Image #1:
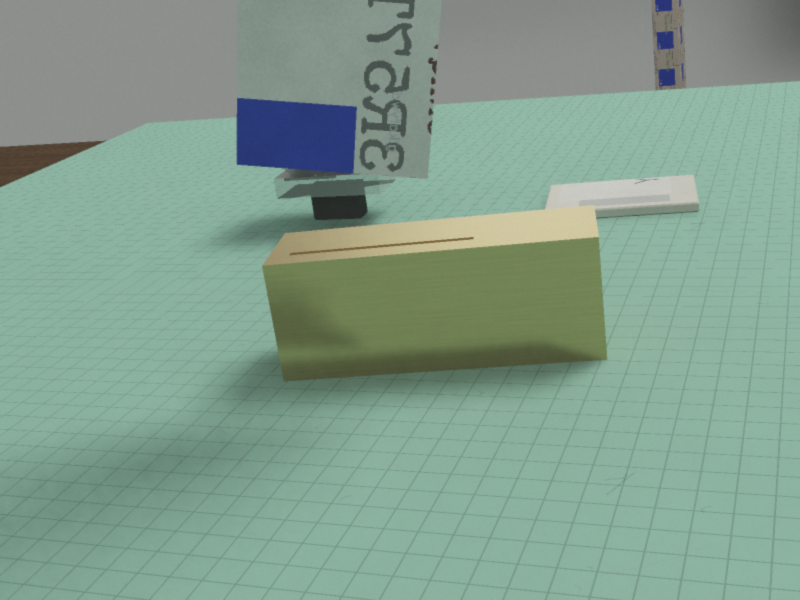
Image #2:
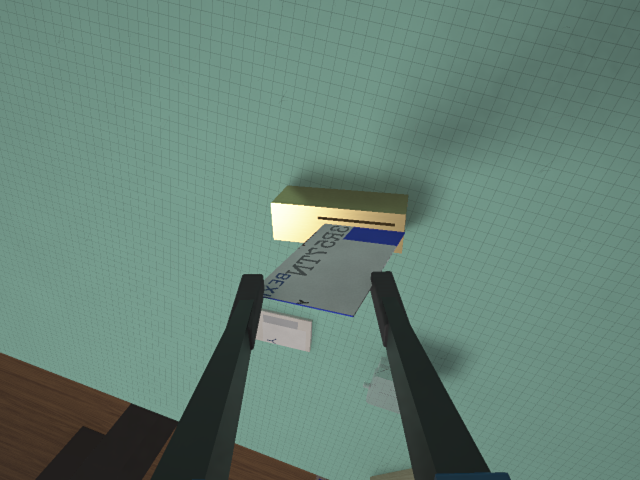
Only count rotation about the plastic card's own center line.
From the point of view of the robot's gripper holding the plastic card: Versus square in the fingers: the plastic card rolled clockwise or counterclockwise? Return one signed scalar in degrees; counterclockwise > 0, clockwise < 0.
+5.2
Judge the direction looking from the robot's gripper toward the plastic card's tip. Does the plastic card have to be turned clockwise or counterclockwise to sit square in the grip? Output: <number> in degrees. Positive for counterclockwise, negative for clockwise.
-5.2
